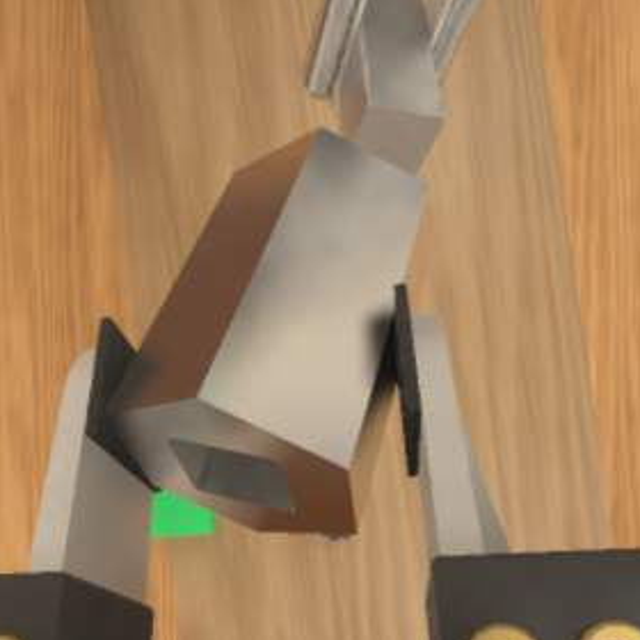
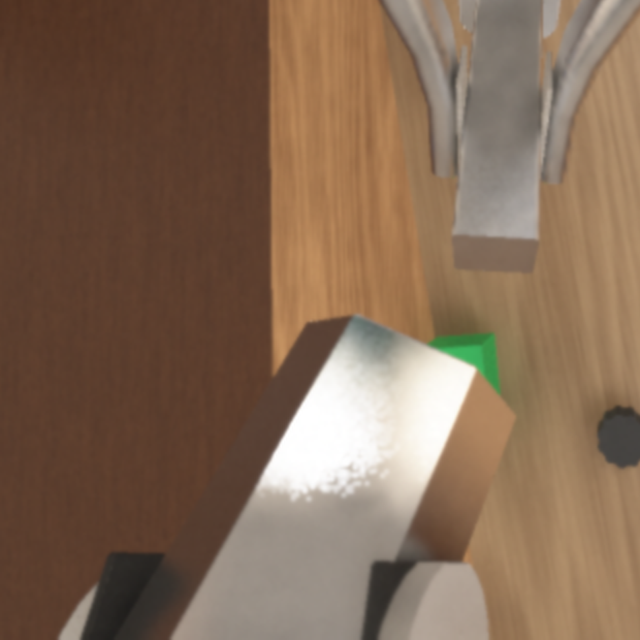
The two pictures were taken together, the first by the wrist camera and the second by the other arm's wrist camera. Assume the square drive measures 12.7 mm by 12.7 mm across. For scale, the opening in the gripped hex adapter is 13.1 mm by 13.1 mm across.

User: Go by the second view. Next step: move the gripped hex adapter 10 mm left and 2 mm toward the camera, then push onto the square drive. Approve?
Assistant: No. That move goes the wrong way. Swing the gripped hex adapter's rear end 19° right, pivoting on its leading end. Roll it 23° clockwise, as seen from its rear end. Shift the gripped hex adapter 10 mm right and 2 mm toward the camera. Then push it straight on.
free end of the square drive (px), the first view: [392, 144]
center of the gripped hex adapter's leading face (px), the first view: [332, 222]
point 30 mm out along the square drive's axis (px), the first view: [412, 301]
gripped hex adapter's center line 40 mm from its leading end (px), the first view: [240, 459]
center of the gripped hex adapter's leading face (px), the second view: [411, 367]
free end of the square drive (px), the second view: [494, 255]
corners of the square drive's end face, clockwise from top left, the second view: [451, 234], [539, 238], [533, 273], [454, 269]
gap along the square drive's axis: 17 mm
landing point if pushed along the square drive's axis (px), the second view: [425, 253]
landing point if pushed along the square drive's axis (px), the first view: [327, 138]
